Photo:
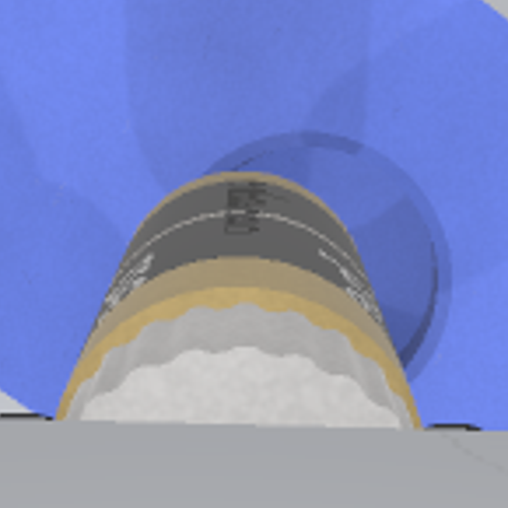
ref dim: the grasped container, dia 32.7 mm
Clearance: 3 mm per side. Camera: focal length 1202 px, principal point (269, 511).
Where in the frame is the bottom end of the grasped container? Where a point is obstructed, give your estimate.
(242, 293)
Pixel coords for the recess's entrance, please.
(303, 286)
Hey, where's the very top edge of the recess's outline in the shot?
(304, 146)
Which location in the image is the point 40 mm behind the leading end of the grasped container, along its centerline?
(240, 387)
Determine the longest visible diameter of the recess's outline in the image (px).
269 px
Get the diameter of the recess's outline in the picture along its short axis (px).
265 px
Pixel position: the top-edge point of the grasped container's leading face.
(241, 184)
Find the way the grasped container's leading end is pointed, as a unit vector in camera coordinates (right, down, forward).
[-0.01, -0.41, 0.91]
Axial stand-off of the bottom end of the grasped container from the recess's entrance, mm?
Hard to tell when looking along the axis: roughly 9 to 27 mm. A side view would help.
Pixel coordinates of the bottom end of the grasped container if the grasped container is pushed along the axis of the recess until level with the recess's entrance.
(252, 280)
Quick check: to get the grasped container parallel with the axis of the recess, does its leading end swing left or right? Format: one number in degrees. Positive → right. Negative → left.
+6
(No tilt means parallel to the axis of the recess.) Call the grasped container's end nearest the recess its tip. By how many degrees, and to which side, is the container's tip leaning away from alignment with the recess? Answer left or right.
6 degrees, left
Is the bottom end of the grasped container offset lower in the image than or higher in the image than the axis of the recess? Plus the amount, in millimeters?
Higher, 1 mm
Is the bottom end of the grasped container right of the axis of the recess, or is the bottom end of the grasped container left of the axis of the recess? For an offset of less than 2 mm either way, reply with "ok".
Left
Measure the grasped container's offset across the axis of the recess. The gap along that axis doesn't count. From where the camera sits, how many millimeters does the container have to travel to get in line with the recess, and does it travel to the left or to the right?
7 mm, to the right
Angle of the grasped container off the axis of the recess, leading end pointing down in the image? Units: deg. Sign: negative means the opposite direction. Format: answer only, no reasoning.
-6
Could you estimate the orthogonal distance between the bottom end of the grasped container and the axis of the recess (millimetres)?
7 mm
